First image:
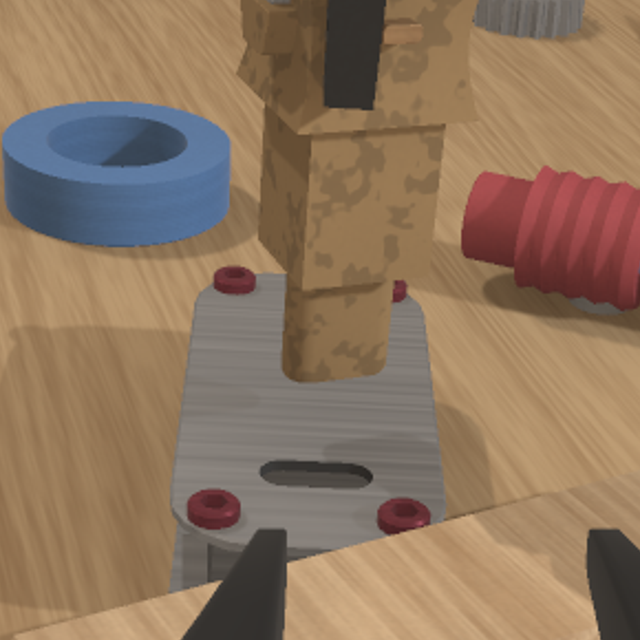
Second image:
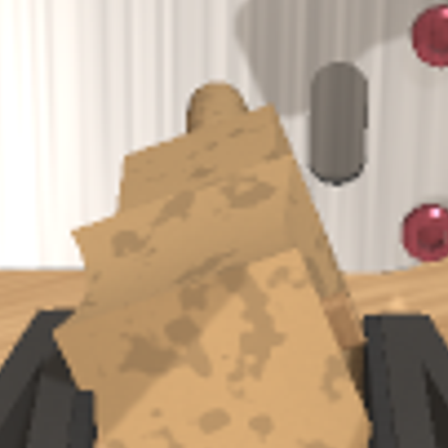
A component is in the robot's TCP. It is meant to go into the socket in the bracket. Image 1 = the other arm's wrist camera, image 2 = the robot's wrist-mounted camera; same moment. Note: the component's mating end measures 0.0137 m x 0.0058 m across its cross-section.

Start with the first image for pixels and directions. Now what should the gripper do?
Roll the component 21.8° clockwise, as seen from its rear end. Shift the component 1.3 mm left and 11.1 mm to the near side. Then guide it straight in.
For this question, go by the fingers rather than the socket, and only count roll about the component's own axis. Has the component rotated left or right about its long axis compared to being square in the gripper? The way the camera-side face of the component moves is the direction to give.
right
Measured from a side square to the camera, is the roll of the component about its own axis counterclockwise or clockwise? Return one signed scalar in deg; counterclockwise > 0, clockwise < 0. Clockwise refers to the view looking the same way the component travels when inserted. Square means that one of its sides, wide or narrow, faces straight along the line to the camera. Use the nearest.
24.4
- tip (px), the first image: (333, 369)
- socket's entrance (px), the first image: (316, 474)
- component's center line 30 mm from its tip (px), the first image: (351, 135)
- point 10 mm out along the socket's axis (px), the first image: (320, 402)
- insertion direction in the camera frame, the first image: [-0.06, 0.81, 0.58]
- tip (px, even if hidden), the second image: (231, 141)
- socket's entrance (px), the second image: (338, 124)
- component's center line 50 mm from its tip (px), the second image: (226, 392)
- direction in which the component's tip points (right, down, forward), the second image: [-0.04, -0.43, 0.90]
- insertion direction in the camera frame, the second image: [-0.04, -0.44, 0.90]
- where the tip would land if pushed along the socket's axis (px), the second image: (231, 108)
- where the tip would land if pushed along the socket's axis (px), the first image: (329, 429)
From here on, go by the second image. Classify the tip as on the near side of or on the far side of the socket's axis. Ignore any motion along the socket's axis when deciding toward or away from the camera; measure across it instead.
near side
